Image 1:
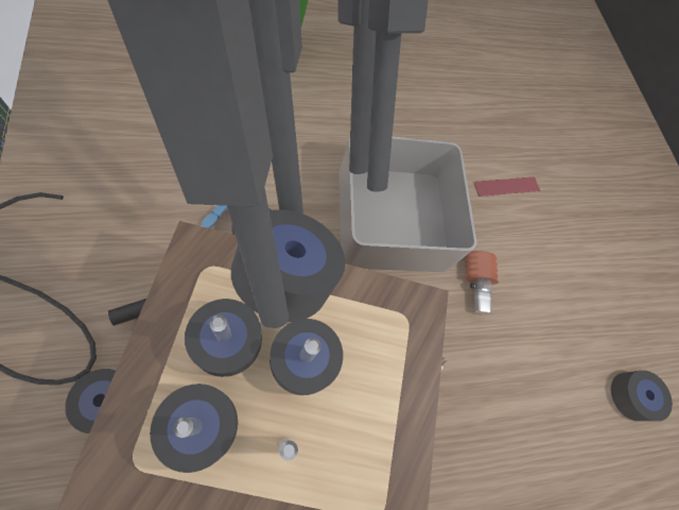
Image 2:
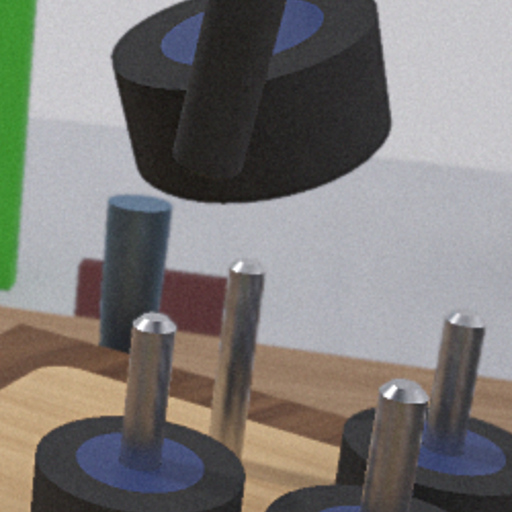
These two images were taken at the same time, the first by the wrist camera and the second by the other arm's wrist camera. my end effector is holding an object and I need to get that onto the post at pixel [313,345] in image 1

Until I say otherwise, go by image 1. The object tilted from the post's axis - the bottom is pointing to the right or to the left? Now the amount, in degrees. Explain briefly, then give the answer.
Bottom at (281, 278)
20 mm back along its center line: (294, 251)
If it were straight, that would be at (282, 263)
The difference has a component of 10.7 px to the right
At about 2.37 px/mm, that's 10.7 / 2.37 = 4.5 mm
Its top leans asin(4.5 / 20) = 13° that way, so its bottom points to the left
So: 13° left
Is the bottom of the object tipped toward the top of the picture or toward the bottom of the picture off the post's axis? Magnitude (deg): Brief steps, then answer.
Bottom at (281, 278)
20 mm back along its center line: (294, 251)
If it were straight, that would be at (282, 263)
The difference has a component of 13.4 px toward the top of the picture
At about 2.18 px/mm, that's 13.4 / 2.18 = 6.1 mm
Its top leans asin(6.1 / 20) = 18° that way, so its bottom points toward the bottom of the picture
So: 18° down
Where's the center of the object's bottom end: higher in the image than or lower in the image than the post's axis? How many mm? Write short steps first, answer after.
Bottom at (281, 278), post at (313, 345)
Gap along the axis ≈ 45.6 mm
Pushed straight on, it lands at (277, 304)
Its miss has a component of 39.2 px toward the top of the picture
Scale that way ≈ 1.76 px/mm
Offset = 39.2 / 1.76 = 22.3 mm
So: 22.3 mm higher
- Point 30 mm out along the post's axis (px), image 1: (320, 334)
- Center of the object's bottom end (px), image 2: (261, 140)
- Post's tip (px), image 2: (155, 317)
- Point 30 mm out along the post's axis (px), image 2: (170, 181)
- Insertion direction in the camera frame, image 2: [-0.08, 0.96, 0.26]
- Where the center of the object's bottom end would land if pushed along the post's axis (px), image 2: (231, 372)
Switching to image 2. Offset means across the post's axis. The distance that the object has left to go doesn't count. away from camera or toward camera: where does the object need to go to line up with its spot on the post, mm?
away from camera, 25.5 mm
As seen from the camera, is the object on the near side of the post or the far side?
near
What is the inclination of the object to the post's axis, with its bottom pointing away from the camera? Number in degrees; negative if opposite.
16
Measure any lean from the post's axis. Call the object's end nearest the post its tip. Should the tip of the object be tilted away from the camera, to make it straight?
No
